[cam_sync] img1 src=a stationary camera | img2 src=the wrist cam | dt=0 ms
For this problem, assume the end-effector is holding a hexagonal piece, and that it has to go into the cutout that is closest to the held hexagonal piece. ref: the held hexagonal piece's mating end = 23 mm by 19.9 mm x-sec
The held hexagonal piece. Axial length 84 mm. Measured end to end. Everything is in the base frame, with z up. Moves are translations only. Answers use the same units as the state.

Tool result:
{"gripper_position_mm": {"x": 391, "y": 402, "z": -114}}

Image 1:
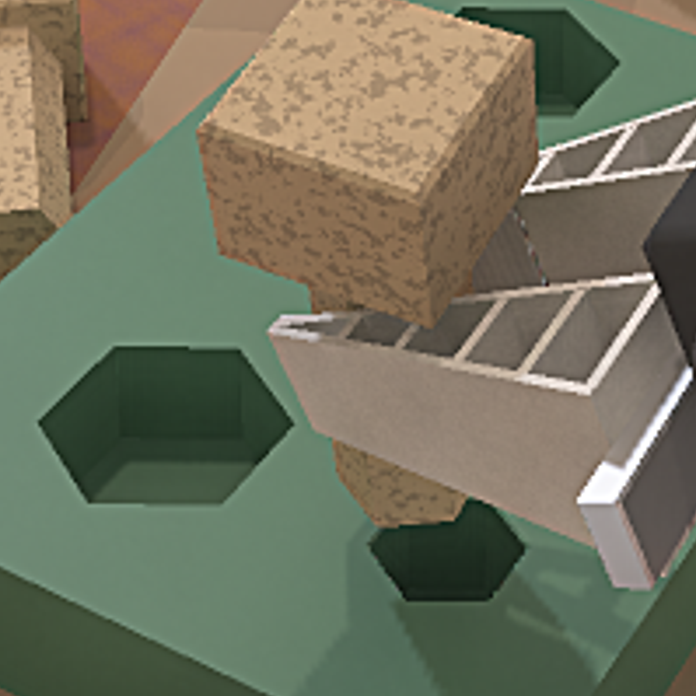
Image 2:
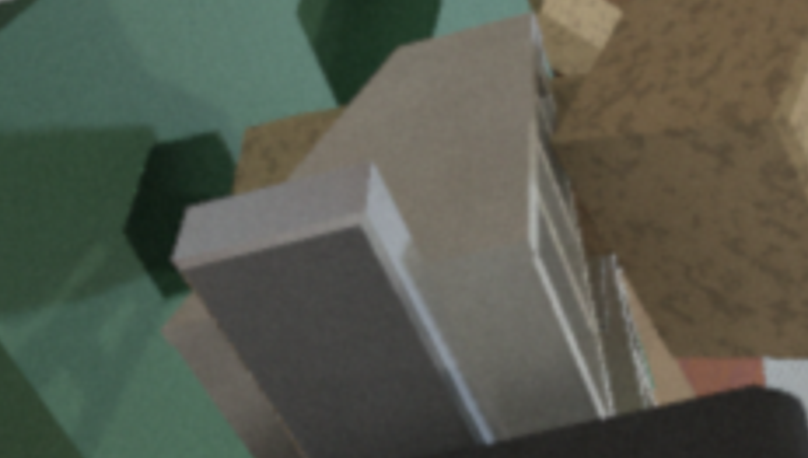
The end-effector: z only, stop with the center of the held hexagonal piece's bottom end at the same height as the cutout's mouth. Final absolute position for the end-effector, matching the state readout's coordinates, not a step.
{"x": 391, "y": 402, "z": -126}
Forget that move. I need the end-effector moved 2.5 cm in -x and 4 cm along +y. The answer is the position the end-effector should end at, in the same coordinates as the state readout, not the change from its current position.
{"x": 366, "y": 442, "z": -114}
